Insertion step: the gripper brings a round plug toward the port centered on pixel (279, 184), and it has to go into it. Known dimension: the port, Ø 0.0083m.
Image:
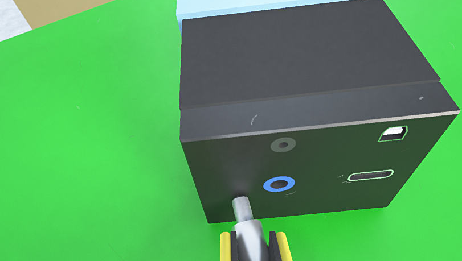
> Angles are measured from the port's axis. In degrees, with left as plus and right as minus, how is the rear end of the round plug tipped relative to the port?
-7°
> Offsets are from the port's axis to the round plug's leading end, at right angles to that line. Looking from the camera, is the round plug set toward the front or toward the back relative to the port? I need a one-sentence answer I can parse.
It is set toward the back.
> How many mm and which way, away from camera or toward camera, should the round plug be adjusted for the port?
8.0 mm toward the camera.
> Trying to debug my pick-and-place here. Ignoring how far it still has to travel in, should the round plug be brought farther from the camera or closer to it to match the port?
Closer
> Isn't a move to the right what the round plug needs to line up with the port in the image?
Yes
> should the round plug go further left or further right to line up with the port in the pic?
further right
